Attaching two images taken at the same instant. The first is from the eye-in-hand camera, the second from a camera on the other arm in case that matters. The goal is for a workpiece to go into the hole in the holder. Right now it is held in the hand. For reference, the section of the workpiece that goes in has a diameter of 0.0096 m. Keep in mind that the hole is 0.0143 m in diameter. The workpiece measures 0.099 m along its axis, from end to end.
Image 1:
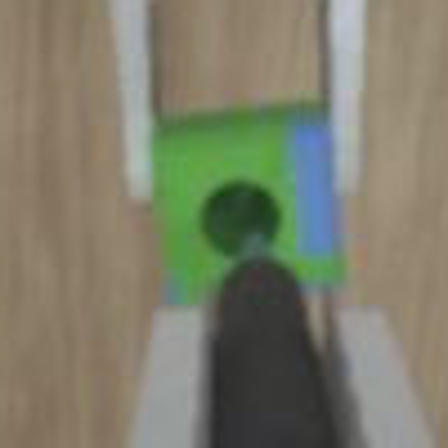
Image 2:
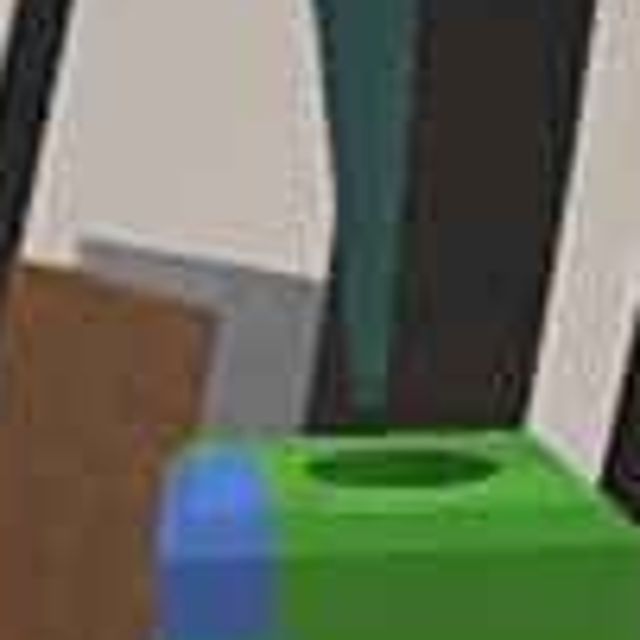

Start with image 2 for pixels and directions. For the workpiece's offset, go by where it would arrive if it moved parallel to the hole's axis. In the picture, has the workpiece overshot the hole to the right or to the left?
It has overshot to the left.
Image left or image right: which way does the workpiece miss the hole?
Image left
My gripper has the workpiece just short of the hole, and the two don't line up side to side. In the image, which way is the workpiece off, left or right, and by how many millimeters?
Left, 2.3 mm
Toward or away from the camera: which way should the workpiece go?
Toward the camera
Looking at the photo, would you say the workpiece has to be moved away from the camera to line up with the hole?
No
